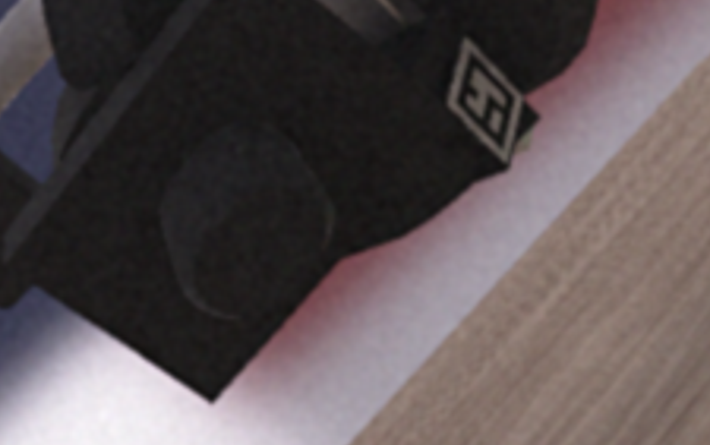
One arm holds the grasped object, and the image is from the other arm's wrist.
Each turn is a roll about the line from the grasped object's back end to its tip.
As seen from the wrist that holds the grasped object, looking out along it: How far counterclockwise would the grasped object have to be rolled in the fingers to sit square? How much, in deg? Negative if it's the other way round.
5

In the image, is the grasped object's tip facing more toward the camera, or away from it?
Toward

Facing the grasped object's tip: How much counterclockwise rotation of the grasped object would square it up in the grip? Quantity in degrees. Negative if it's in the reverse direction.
-5
